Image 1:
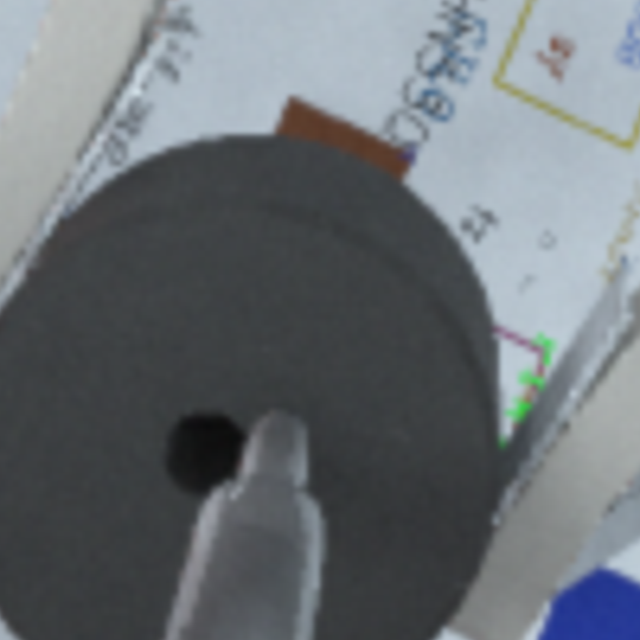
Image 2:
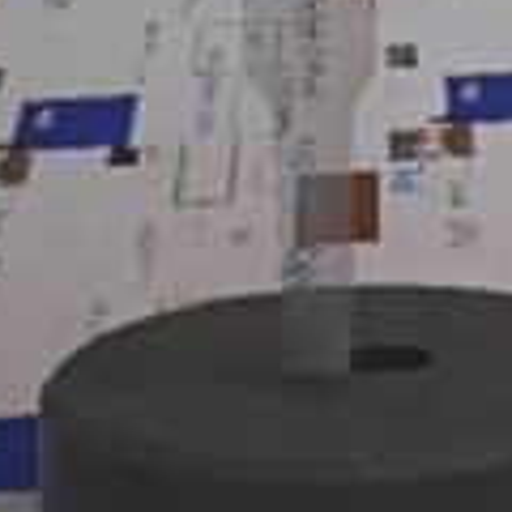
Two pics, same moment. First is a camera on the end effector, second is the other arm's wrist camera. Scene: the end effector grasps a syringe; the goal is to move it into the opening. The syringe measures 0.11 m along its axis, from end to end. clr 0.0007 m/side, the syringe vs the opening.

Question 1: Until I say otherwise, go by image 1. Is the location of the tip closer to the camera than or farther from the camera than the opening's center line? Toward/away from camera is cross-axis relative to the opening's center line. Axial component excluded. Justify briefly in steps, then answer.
Image 1: tip at (279, 440), opening at (207, 454)
Image 2: tip at (317, 366), opening at (385, 358)
Let g be the gap along the axis, d the offset away from image 1's camera, and s the offset to the right in image 1
s ≈ 5.3 mm
In image 1 it looks -2.8 mm out along the axis: 0.33 g + 0.94 d - 0.04 s = -2.8
In image 2 it looks -0.4 mm out along the axis: 0.96 g + 0.28 d - 0.04 s = -0.4
Solving: g = 0.7 mm, d = -3.0 mm
So: closer
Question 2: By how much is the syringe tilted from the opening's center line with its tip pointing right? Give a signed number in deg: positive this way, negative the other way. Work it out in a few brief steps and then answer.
Tip at (279, 440)
30 mm back along its center line: (251, 581)
If it were straight, that would be at (244, 576)
The difference has a component of 7.6 px right
At about 14.42 px/mm, that's 7.6 / 14.42 = 0.5 mm
Its tail end leans asin(0.5 / 30) = 1° that way, so its tip points left
So: -1
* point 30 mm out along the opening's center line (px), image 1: (159, 592)
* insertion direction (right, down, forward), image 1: [-0.02, -0.10, 1.00]
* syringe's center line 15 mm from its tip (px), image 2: (313, 155)
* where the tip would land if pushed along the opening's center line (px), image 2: (317, 376)
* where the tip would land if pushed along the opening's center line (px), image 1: (280, 437)
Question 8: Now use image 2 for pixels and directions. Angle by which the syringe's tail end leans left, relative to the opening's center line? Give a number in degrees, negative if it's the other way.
1
